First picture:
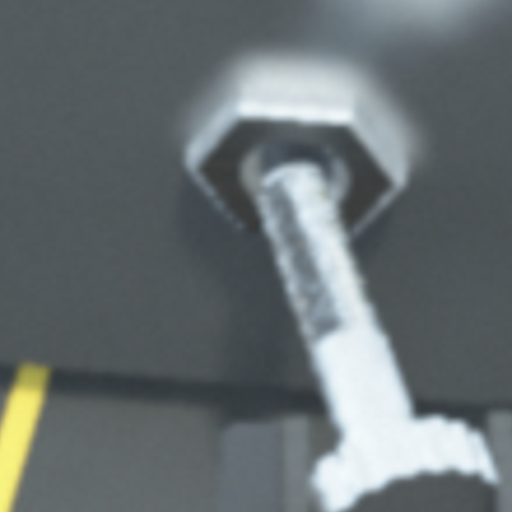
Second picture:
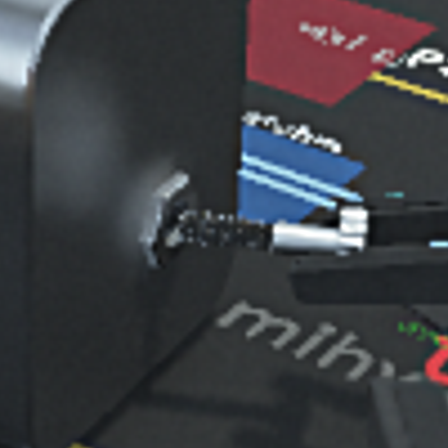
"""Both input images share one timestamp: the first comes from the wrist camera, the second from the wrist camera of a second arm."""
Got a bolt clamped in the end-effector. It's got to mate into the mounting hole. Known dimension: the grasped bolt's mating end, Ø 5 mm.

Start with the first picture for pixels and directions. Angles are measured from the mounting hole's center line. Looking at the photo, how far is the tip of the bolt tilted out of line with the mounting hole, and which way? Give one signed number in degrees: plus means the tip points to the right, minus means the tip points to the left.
-21.1°
